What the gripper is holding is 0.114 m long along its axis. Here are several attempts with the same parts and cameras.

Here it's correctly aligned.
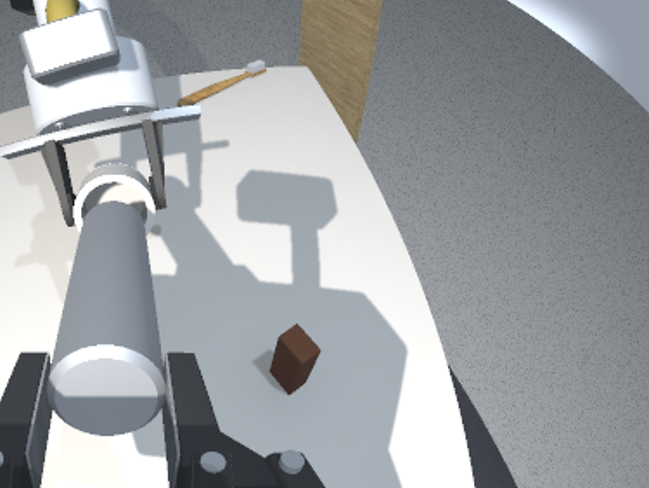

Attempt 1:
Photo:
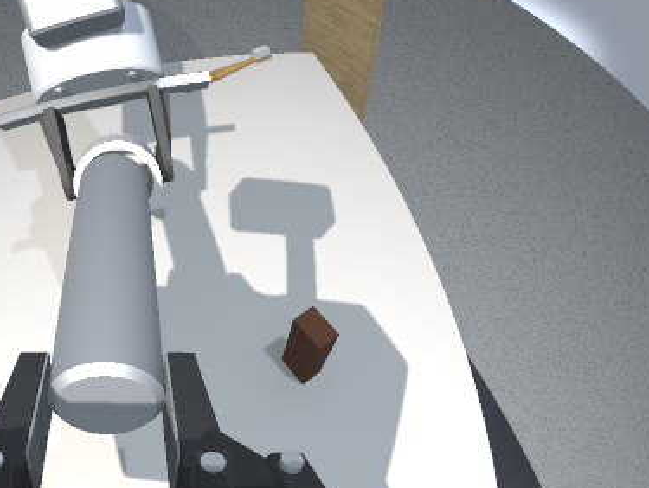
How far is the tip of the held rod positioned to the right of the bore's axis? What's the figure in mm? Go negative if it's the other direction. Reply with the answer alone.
-1.7

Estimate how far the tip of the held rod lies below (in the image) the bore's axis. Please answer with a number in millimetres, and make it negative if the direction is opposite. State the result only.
-4.6

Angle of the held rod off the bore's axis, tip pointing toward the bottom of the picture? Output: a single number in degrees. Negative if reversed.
-13
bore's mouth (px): (117, 183)
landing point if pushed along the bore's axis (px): (114, 173)

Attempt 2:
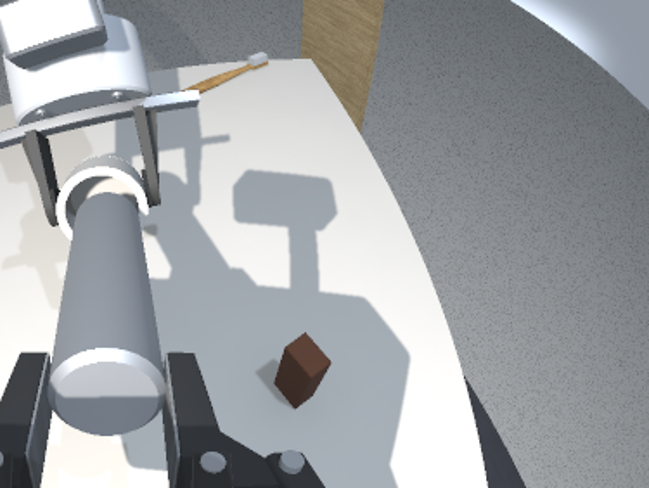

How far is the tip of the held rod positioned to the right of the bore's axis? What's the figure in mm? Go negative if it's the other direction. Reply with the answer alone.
2.8

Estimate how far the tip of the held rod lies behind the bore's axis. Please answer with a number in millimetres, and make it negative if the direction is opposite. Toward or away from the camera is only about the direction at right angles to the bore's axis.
4.0

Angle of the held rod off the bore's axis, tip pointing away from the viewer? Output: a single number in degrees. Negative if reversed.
-2
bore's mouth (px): (101, 210)
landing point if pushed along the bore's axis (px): (107, 219)

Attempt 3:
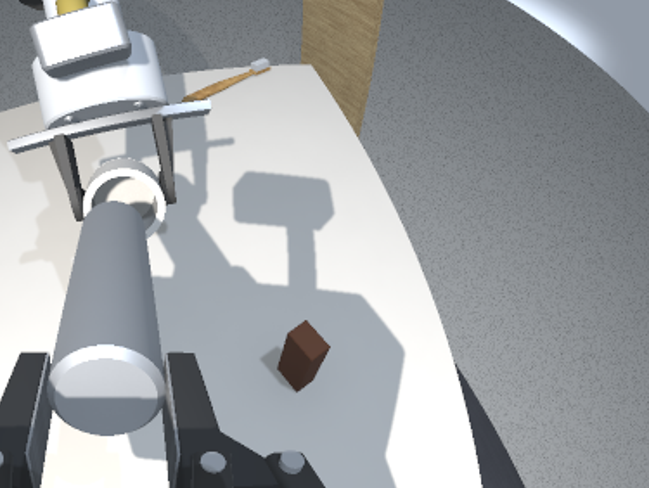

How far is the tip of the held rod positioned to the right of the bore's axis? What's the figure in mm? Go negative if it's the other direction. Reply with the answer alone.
-4.8

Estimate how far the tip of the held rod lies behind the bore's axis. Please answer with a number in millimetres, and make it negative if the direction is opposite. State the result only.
3.1

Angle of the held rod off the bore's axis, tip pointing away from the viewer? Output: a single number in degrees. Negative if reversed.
0
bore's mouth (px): (124, 208)
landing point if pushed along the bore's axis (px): (114, 213)

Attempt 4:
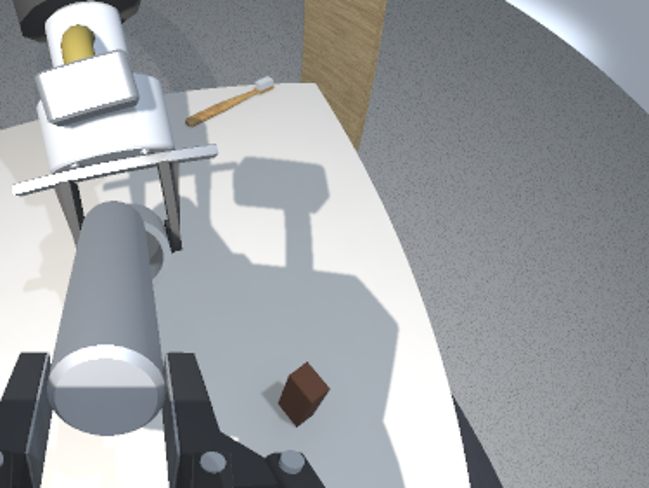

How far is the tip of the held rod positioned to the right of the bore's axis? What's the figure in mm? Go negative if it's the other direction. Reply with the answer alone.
-7.8

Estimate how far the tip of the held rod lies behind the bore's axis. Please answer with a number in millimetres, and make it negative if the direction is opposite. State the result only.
-19.8

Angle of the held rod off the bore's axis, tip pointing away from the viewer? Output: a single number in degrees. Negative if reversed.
0
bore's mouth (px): (130, 258)
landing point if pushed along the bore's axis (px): (113, 220)
